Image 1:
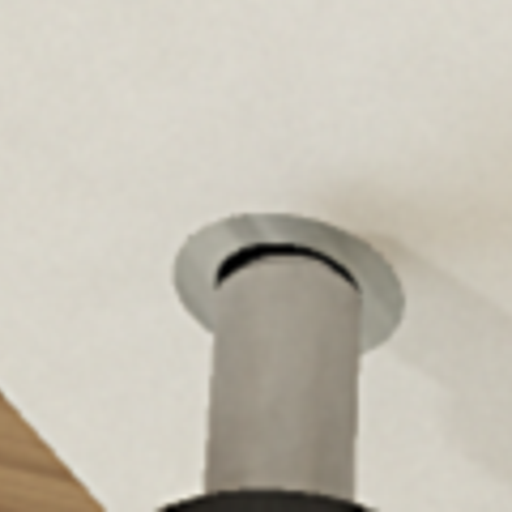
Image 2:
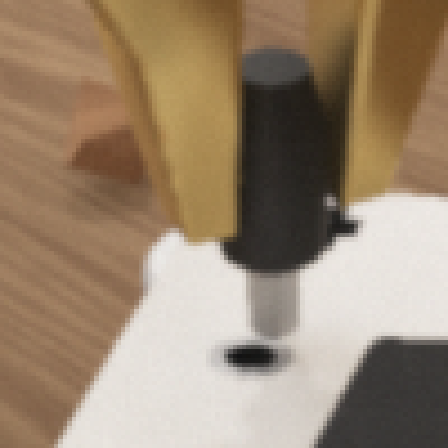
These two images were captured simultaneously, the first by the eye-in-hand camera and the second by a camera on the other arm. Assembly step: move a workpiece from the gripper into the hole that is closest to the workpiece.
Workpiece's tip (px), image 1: (289, 281)
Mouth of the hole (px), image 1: (288, 289)
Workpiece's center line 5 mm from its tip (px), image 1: (283, 405)
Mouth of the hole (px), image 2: (250, 356)
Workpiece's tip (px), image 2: (274, 328)
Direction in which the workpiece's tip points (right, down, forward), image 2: [-0.11, 0.75, 0.65]
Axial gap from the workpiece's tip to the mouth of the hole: 2 mm
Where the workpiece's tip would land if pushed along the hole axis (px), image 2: (274, 346)
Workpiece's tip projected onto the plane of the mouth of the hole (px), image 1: (298, 236)
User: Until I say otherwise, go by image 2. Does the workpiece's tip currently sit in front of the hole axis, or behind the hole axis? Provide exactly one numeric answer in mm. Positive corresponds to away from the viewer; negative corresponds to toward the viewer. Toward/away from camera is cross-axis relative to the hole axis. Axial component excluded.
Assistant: 2
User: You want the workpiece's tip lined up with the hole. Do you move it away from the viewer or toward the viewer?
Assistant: Toward
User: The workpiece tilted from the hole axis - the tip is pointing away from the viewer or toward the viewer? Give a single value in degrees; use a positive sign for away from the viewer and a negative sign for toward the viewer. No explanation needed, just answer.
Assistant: 10
